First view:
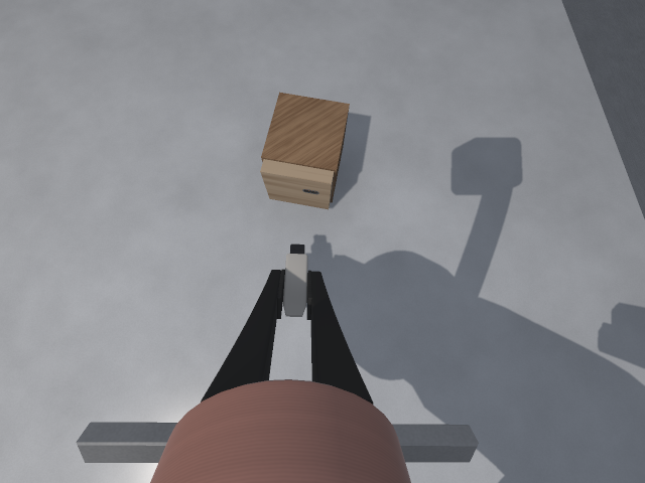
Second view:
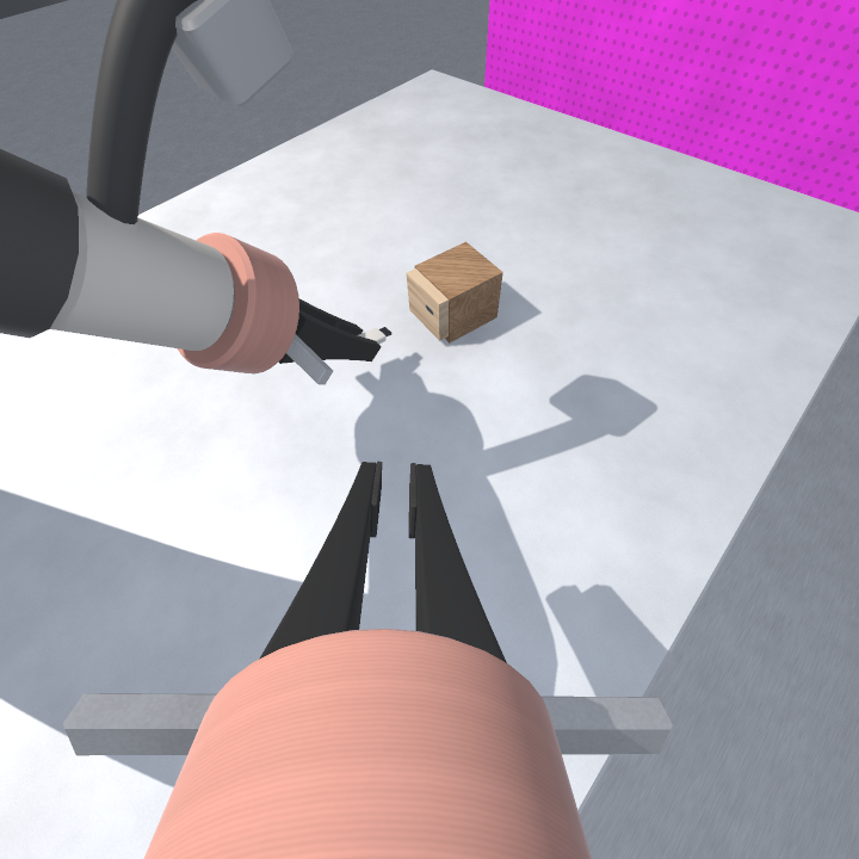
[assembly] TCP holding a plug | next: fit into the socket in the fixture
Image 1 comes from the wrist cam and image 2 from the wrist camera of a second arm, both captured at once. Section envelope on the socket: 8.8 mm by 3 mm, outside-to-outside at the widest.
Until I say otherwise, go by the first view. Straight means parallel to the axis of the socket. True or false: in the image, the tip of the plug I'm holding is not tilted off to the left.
False

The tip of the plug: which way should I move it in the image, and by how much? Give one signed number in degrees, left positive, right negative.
-8.3°

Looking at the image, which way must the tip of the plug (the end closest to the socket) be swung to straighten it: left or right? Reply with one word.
right

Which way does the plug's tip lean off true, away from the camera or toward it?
Away

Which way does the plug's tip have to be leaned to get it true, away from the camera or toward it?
Toward
